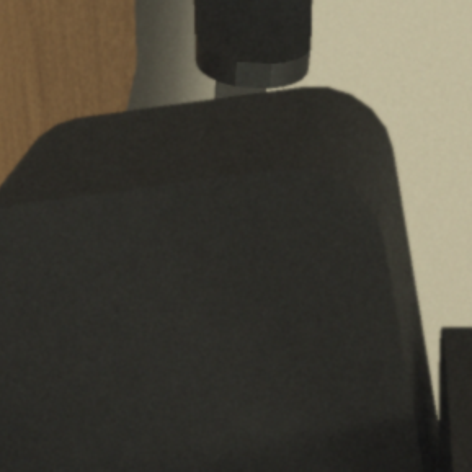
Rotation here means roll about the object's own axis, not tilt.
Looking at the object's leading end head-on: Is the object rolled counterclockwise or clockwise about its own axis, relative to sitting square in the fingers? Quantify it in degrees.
9 degrees clockwise

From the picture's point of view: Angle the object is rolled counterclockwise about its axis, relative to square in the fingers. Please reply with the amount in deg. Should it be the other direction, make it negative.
9

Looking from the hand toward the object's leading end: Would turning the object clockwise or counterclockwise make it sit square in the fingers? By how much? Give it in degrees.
9 degrees clockwise

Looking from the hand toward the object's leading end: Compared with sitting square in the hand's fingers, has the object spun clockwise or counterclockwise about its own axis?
counterclockwise
